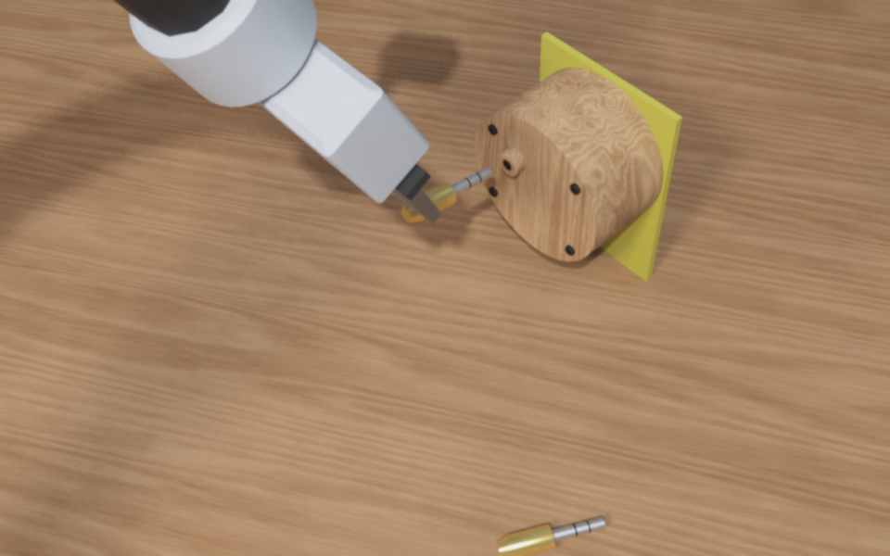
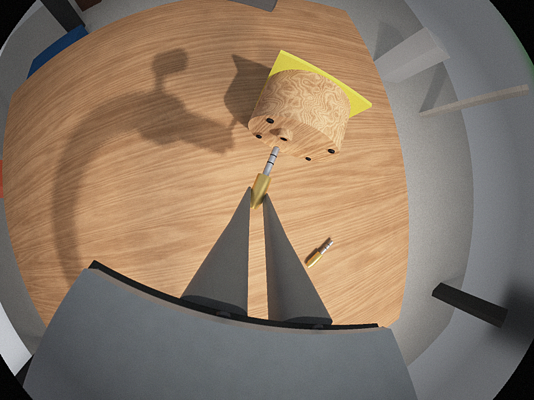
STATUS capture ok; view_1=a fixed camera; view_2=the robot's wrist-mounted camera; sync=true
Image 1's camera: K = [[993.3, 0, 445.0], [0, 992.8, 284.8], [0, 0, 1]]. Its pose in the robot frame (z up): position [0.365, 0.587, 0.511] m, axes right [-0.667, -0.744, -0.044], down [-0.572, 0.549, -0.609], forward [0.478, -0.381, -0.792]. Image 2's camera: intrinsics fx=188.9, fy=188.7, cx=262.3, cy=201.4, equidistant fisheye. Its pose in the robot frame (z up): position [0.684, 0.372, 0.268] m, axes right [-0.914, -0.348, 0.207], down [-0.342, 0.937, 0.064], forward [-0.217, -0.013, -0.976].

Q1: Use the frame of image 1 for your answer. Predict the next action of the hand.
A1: Tilt the grasped audio plug's back end 6° down in the image and 3° away from the camera, pivoting on its leading end. Shift the grasped audio plug 3 mm down in the image and 2 mm towards the camera. Then slide it straight in.
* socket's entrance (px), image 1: [507, 165]
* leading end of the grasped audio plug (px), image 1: [490, 171]
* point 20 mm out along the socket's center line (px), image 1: [481, 183]
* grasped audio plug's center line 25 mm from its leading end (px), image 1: [455, 189]
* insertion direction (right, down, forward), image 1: [0.74, -0.55, 0.38]
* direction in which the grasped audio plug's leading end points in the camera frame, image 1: [0.78, -0.45, 0.44]
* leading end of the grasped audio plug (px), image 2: [277, 147]
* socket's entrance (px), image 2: [283, 139]
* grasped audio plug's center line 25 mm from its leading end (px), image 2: [266, 171]
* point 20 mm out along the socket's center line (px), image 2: [276, 158]
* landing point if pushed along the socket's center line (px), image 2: [280, 137]
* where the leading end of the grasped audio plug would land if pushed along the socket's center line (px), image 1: [503, 162]
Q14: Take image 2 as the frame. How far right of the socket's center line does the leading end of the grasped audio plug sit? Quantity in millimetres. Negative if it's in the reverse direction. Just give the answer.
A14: -3
